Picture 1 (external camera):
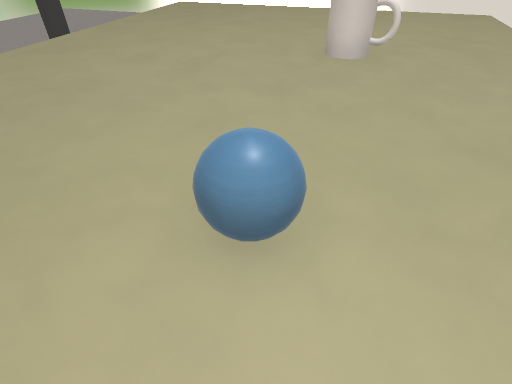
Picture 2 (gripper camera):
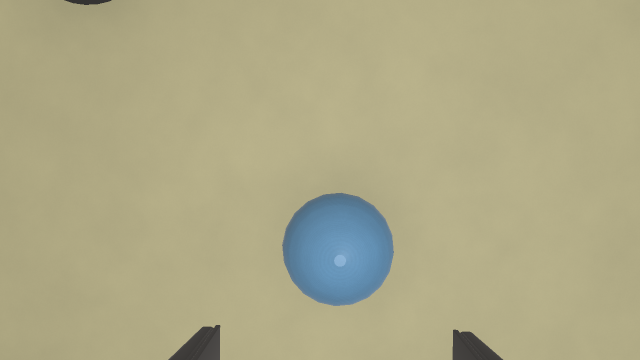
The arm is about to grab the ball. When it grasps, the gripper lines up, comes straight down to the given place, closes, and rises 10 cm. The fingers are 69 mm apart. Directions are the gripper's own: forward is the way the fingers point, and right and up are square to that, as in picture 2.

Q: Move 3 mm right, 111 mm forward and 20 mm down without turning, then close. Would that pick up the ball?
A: No.

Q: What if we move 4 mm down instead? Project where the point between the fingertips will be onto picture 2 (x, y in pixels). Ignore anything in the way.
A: [335, 359]

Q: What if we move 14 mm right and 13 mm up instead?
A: [385, 304]

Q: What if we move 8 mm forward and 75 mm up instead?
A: [339, 97]

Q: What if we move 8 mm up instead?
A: [336, 317]

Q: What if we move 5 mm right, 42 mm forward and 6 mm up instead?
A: [345, 284]

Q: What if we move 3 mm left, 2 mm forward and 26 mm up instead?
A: [326, 255]
